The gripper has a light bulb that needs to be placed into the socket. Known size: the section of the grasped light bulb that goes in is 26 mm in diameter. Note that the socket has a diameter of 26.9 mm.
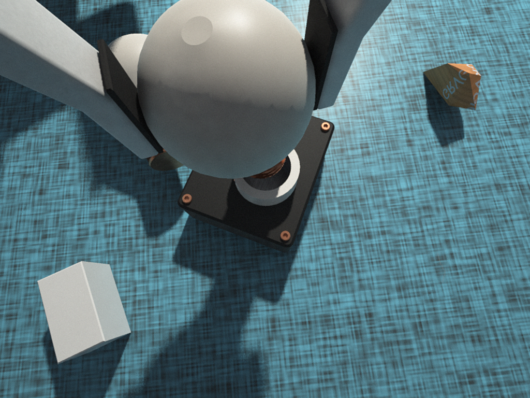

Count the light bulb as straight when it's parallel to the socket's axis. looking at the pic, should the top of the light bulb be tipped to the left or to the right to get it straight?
right
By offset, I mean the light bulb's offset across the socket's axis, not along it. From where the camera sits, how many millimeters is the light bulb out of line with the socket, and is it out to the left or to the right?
2 mm, to the left
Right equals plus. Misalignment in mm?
-2 mm
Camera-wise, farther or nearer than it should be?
Farther
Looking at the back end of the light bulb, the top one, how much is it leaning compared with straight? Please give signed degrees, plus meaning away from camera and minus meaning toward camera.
-4°
